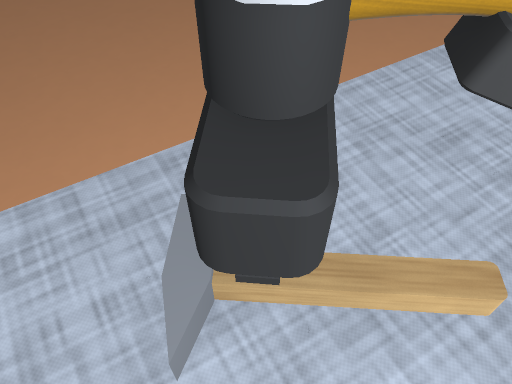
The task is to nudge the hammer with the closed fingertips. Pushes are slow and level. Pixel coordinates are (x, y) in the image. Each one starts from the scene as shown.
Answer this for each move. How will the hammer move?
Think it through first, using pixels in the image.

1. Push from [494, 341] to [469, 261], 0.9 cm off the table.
Center of mass: [208, 265]
Looking along the push, its line passes 14.8 cm right of the center of mass.
Pushing on the right turns it counterclockwise.
Answer: It slides, and turns counterclockwise by about 15° (seen from above).

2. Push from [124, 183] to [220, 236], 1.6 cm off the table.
Center of mass: [208, 265]
Looking along the push, its line passes 1.7 cm left of the center of mass.
Pushing on the left turns it clockwise.
Answer: It slides, and turns clockwise by about 35° (seen from above).
